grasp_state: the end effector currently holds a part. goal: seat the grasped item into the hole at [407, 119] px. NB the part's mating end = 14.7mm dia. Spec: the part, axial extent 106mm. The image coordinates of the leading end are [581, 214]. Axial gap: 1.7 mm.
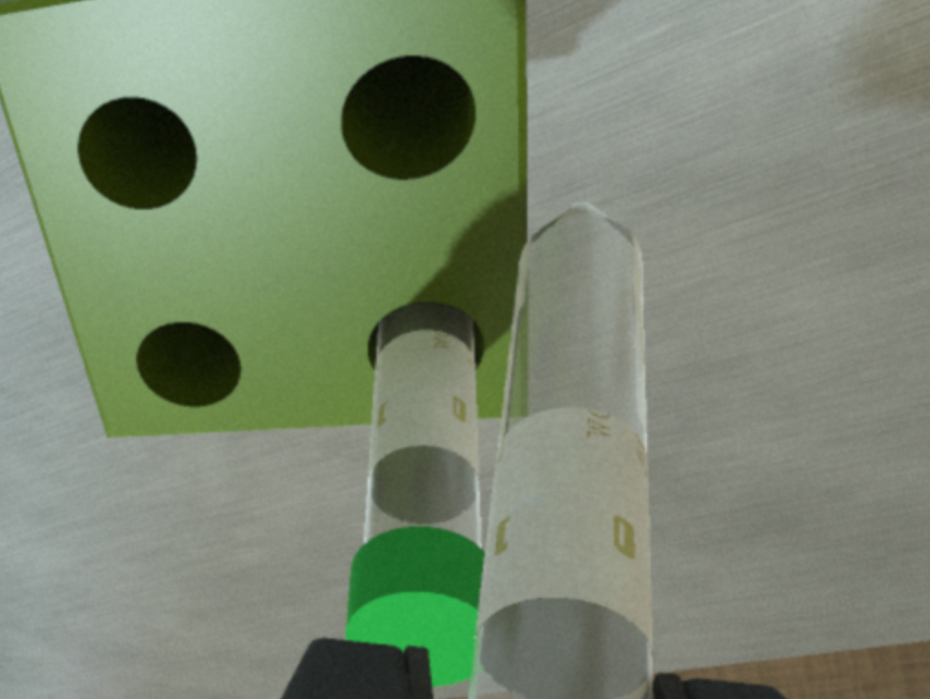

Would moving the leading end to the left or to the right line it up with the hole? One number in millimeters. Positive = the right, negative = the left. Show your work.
Leading end at [581, 214], hole at [407, 119]
Gap along the axis ≈ 1.7 mm
Pushed straight in, it lands at [580, 208]
Its miss has a component of 166.9 px to the right
Scale that way ≈ 7.74 px/mm
Offset = 166.9 / 7.74 = 21.6 mm
Answer: -21.6
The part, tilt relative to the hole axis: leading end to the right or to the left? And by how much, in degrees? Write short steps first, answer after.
Leading end at [581, 214]
50 mm back along its center line: [570, 446]
If it were straight, that would be at [623, 454]
The difference has a component of 52.6 px to the left
At about 10.17 px/mm, that's 52.6 / 10.17 = 5.2 mm
Its tail end leans asin(5.2 / 50) = 6° that way, so its leading end points to the right
Answer: right, 6°
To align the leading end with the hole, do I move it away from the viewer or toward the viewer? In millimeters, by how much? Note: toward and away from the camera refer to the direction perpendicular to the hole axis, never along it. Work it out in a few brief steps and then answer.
Leading end at [581, 214], hole at [407, 119]
Gap along the axis ≈ 1.7 mm
Pushed straight in, it lands at [580, 208]
Its miss has a component of 113.5 px away from the viewer
Scale that way ≈ 6.64 px/mm
Offset = 113.5 / 6.64 = 17.1 mm
Answer: toward, 17.1 mm
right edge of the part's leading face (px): [596, 213]
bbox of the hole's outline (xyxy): [340, 55, 475, 179]
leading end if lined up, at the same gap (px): [407, 125]
